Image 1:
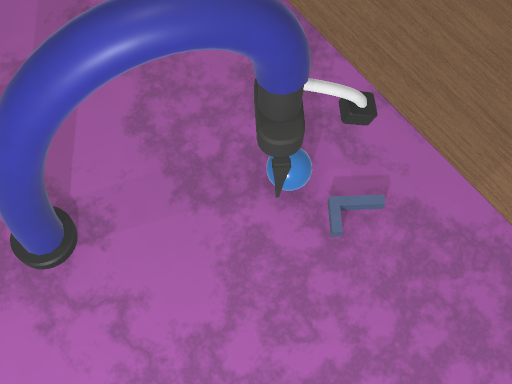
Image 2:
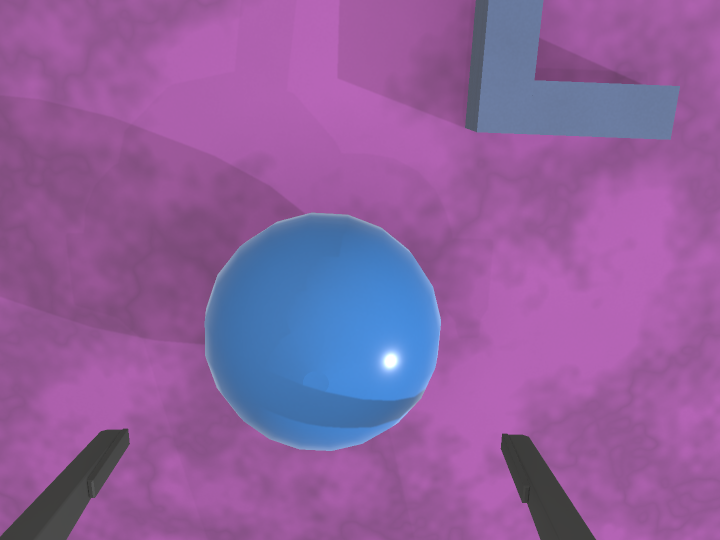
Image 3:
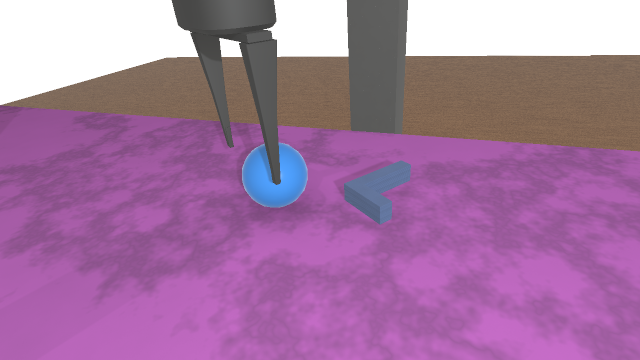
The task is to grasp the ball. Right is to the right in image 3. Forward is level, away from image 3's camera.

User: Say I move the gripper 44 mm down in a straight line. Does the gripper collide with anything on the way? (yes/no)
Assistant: no
